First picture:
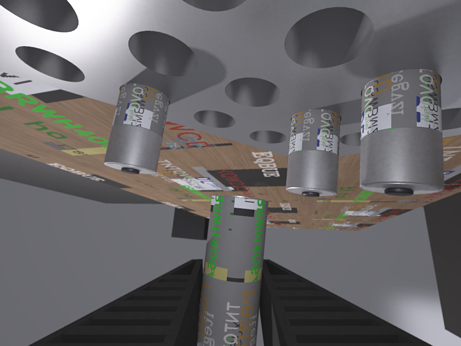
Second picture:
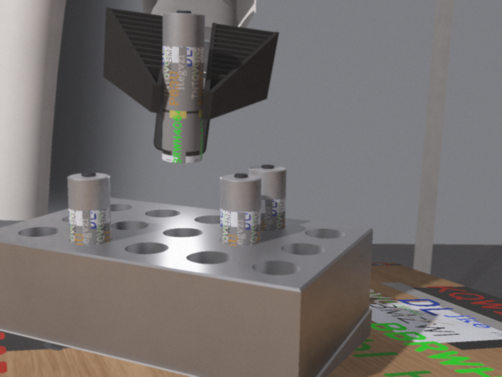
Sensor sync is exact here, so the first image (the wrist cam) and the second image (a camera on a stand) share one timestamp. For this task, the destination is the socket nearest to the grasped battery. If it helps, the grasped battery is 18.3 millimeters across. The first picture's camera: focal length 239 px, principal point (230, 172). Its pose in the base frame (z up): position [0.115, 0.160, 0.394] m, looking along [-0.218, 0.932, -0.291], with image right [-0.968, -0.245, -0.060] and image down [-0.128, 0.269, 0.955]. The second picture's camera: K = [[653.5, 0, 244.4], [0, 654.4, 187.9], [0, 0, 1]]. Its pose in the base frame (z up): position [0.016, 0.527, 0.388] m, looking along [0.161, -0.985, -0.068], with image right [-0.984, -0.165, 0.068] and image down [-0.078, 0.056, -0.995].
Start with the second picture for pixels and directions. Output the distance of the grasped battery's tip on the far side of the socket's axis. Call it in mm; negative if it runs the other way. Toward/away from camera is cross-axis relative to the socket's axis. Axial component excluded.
-3.0
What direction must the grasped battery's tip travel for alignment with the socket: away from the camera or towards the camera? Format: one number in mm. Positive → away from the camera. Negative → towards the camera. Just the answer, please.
3.0
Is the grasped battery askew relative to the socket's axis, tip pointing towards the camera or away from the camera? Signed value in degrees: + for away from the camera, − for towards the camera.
3
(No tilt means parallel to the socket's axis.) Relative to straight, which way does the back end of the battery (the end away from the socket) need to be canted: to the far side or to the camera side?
Far side
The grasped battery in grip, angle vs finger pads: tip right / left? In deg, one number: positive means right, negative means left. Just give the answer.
6
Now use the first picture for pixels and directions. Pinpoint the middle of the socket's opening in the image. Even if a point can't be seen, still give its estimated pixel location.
(252, 93)
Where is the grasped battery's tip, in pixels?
(240, 197)
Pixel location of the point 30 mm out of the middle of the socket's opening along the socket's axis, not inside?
(242, 180)
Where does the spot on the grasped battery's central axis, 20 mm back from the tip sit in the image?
(233, 260)
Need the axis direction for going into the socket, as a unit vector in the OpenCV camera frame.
[0.12, -0.98, 0.18]
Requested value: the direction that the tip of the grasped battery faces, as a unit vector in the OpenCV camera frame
[0.11, -0.99, 0.13]
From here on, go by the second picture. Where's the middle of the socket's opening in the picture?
(182, 232)
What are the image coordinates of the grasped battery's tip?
(182, 159)
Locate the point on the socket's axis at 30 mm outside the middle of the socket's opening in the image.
(182, 170)
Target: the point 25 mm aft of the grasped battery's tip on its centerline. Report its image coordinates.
(182, 105)
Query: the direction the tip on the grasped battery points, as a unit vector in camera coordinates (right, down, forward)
[-0.03, 0.97, 0.24]
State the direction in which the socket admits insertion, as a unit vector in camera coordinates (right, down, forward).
[-0.01, 0.98, 0.18]
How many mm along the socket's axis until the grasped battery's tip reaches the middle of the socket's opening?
35.3 mm
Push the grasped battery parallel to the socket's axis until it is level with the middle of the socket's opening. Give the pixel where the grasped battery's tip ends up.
(182, 234)
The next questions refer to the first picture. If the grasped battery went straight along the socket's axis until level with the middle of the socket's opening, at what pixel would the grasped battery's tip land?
(251, 98)
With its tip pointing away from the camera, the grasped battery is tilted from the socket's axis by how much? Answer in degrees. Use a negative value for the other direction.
-3
